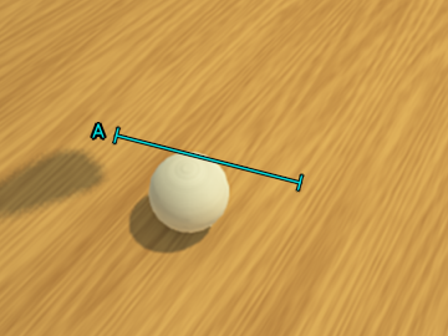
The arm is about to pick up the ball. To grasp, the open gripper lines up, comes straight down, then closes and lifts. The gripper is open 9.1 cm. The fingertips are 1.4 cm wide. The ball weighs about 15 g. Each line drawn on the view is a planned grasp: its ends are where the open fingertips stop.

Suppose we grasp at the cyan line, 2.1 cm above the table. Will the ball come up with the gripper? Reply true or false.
false
